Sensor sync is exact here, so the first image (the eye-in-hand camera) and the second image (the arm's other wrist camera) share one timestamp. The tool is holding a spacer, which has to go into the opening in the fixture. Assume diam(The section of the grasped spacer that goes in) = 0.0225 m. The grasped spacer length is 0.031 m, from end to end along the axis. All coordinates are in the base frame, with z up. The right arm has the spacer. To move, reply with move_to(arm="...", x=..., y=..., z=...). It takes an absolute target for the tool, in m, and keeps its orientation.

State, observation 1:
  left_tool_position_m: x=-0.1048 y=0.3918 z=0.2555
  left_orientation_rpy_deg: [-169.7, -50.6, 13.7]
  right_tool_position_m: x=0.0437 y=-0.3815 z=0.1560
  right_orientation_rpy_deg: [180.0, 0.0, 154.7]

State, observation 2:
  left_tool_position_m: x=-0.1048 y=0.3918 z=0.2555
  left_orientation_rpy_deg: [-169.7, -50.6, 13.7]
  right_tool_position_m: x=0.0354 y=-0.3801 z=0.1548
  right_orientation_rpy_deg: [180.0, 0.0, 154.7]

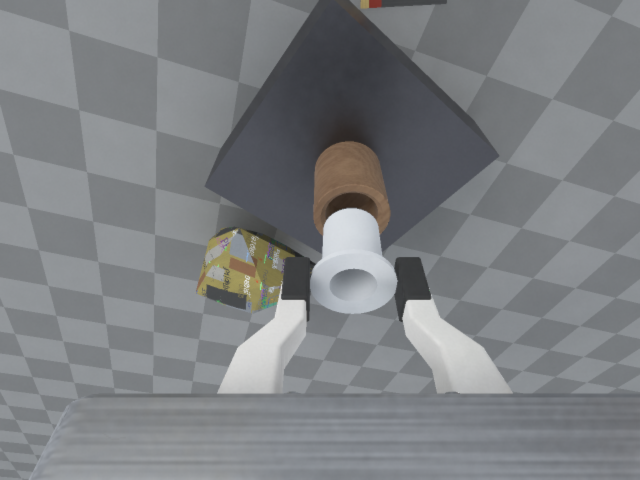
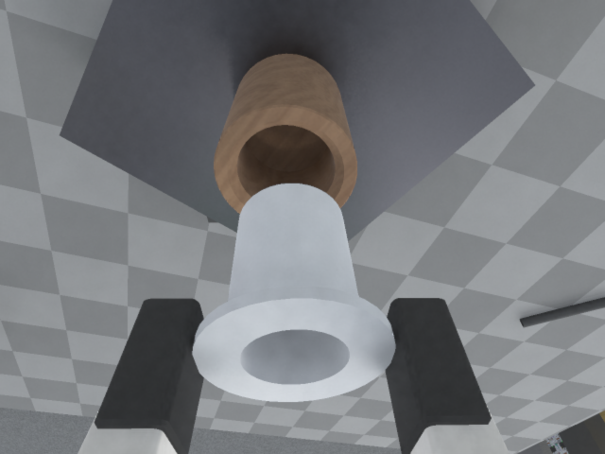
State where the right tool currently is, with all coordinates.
x=0.0354 y=-0.3801 z=0.1548
